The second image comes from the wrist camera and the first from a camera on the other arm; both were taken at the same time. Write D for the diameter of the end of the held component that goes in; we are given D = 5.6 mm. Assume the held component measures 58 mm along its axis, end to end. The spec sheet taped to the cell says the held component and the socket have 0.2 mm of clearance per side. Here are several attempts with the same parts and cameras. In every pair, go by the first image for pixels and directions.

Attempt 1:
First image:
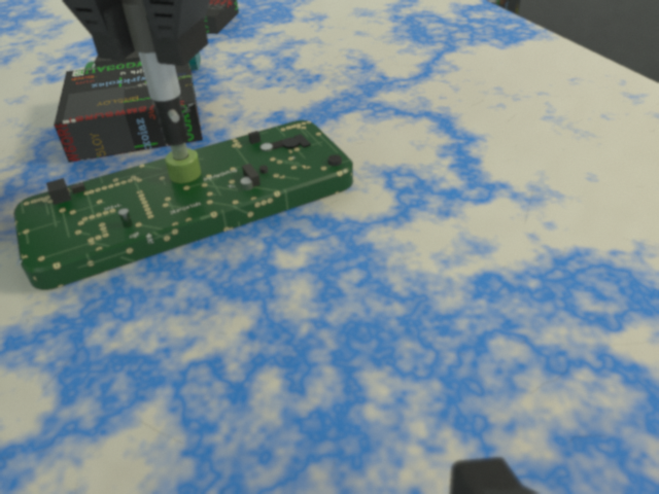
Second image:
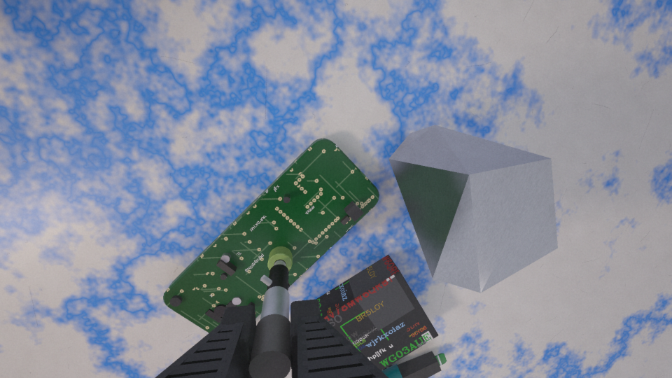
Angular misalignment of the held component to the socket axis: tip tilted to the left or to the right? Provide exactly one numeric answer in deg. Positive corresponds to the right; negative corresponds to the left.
0
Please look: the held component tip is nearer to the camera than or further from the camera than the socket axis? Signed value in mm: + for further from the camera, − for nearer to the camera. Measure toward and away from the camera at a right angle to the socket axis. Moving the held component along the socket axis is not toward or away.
0.0
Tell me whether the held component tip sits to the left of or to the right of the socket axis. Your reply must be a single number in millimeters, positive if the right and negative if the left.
0.0
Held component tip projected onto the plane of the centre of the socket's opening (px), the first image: (180, 156)

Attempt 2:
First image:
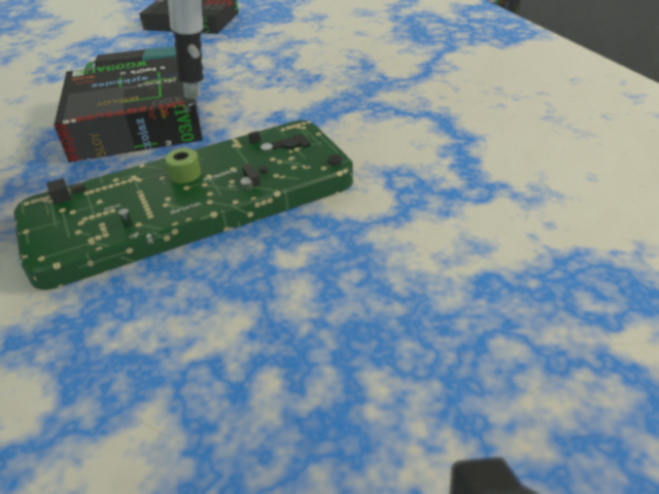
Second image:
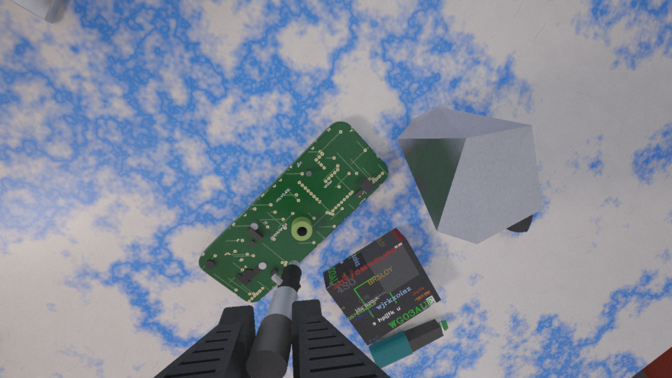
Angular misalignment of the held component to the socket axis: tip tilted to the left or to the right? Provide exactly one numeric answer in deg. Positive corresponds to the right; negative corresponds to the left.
-7
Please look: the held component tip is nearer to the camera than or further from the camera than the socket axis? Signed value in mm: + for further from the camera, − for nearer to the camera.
4.8
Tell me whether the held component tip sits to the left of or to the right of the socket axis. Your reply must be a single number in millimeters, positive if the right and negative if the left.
9.0
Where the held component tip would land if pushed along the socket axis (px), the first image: (202, 145)

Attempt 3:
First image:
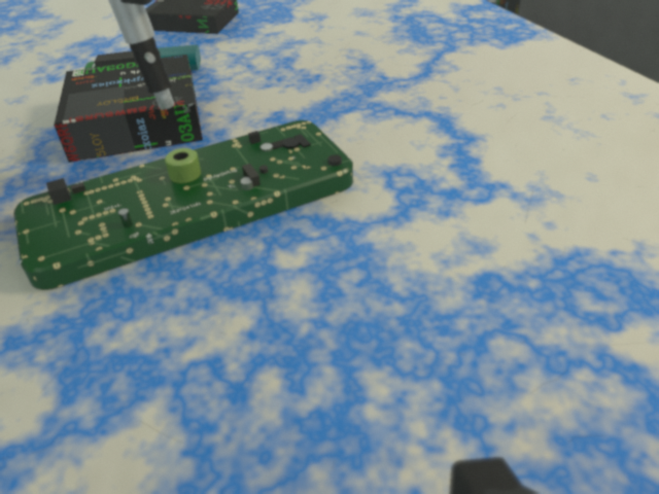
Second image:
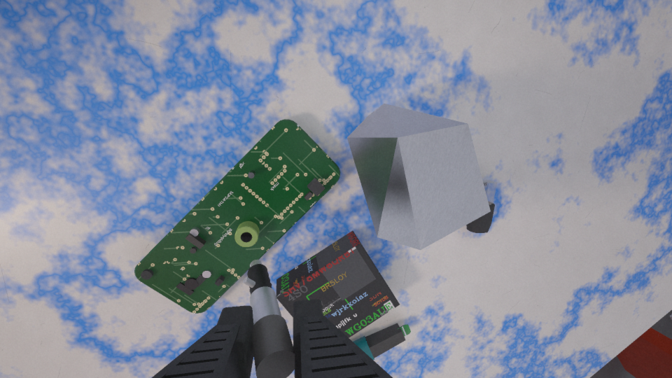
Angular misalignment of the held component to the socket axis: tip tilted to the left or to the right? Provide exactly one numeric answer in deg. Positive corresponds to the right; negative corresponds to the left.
7
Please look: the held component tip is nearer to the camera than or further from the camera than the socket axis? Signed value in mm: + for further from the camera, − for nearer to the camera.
9.5
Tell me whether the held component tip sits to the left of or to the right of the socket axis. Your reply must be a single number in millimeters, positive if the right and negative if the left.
-0.4
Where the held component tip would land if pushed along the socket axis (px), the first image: (176, 144)
